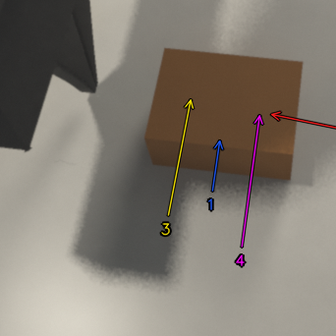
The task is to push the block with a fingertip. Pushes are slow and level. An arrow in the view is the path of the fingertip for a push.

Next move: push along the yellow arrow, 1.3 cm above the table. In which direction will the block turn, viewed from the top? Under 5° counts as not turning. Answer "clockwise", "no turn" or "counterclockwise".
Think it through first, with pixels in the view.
The push goes from [168, 215] to [190, 100].
In the view, it goes mostly up.
The center of mass is at [227, 113].
The push's line passes left of the center of mass.
Pushing up, left of the center of mass, turns it clockwise.
Answer: clockwise
